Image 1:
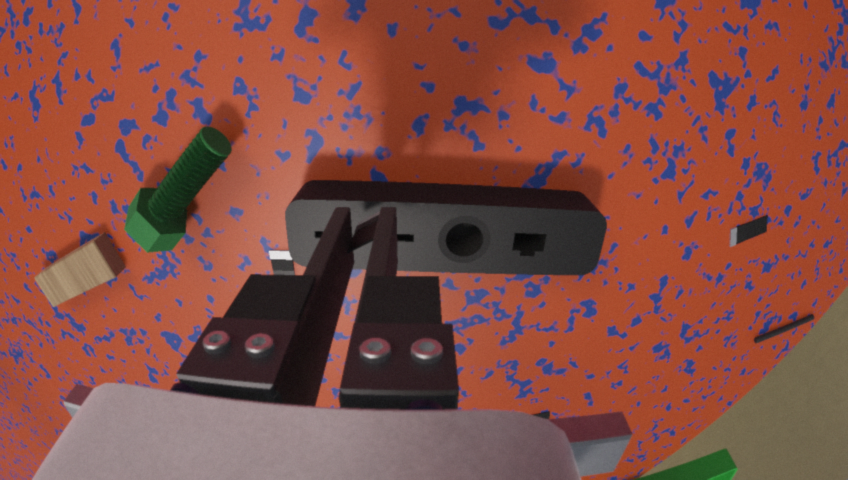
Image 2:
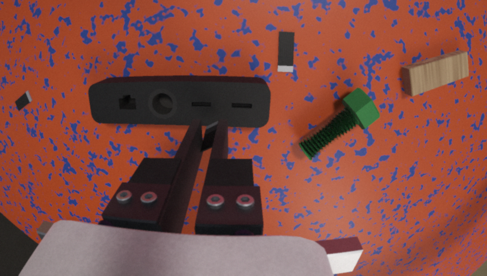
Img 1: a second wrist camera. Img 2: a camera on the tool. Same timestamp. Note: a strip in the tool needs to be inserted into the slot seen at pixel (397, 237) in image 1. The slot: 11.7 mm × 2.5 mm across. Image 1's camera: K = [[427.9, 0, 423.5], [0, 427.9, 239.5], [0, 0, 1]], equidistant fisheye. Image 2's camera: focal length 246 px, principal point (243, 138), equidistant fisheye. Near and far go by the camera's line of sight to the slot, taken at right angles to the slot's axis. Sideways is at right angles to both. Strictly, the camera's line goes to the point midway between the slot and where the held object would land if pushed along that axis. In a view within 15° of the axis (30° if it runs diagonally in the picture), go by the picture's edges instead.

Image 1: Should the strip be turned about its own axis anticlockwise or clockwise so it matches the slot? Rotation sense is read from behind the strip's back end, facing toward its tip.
clockwise

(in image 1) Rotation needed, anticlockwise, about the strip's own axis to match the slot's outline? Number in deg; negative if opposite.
-30

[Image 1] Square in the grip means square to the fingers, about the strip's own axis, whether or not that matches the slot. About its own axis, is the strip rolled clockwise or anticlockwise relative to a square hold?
anticlockwise

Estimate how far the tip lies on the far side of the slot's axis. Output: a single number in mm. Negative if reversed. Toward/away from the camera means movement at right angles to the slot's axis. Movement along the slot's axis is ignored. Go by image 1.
-8.7

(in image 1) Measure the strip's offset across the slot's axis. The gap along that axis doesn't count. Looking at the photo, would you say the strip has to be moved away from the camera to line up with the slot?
Yes

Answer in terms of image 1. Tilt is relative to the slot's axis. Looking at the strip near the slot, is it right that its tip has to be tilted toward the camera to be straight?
Yes
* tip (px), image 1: (372, 217)
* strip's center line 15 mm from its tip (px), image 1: (367, 231)
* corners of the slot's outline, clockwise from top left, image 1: (381, 233), (413, 235), (413, 241), (381, 240)
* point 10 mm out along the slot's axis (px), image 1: (395, 250)
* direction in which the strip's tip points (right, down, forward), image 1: [-0.01, -0.34, 0.94]
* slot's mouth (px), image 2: (201, 104)
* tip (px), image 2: (214, 123)
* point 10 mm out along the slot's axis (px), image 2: (198, 109)
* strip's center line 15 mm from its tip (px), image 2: (211, 136)
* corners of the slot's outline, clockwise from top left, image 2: (191, 102), (210, 102), (210, 106), (191, 106)
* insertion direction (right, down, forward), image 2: [-0.01, -0.41, 0.91]
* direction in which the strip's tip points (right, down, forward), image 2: [0.00, -0.51, 0.86]
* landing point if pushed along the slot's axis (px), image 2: (215, 120)
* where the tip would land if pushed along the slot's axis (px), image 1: (373, 211)

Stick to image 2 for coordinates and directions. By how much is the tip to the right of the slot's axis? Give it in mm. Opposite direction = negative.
11.7
